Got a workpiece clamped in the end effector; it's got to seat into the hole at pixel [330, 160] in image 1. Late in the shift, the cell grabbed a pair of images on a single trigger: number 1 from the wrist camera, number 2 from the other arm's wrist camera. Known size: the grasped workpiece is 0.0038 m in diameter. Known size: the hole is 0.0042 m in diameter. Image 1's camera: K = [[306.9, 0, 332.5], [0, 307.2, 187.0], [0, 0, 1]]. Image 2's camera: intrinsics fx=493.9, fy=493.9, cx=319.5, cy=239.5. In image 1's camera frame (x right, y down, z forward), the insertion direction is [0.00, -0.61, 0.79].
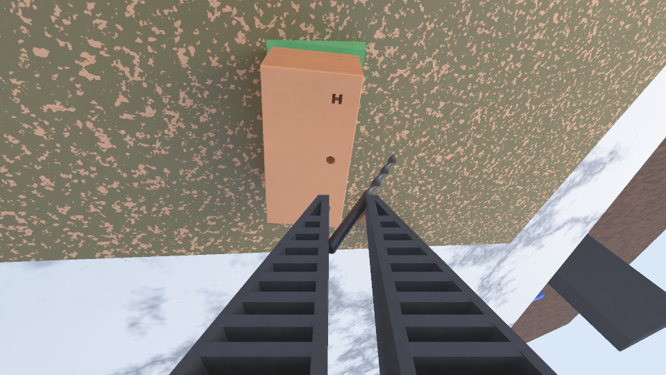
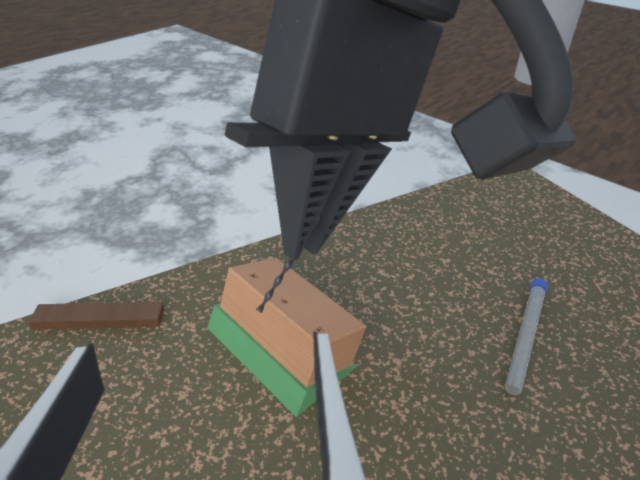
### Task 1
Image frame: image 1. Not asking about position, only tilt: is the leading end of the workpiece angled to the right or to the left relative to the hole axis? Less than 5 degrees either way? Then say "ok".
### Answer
Right
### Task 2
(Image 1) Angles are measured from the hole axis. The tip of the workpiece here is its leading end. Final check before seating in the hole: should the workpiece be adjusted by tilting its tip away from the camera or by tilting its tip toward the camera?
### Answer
It should be adjusted by tilting its tip 7° toward the camera.
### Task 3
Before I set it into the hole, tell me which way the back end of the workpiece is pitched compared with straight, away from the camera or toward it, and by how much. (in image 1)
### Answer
Toward the camera by 7°
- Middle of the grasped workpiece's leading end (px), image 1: (394, 158)
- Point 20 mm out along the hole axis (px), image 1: (330, 186)
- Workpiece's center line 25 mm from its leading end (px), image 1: (373, 188)
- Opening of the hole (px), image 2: (285, 301)
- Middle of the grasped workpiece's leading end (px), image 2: (258, 311)
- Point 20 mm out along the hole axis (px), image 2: (293, 271)
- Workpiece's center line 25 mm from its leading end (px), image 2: (284, 271)
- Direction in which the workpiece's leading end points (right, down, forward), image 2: [-0.54, 0.84, 0.01]
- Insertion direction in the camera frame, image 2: [-0.27, 0.88, 0.40]
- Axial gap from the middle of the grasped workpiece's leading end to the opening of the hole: 5 mm
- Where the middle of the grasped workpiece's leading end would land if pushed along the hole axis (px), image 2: (256, 319)
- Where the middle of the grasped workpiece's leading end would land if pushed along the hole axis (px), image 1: (392, 152)
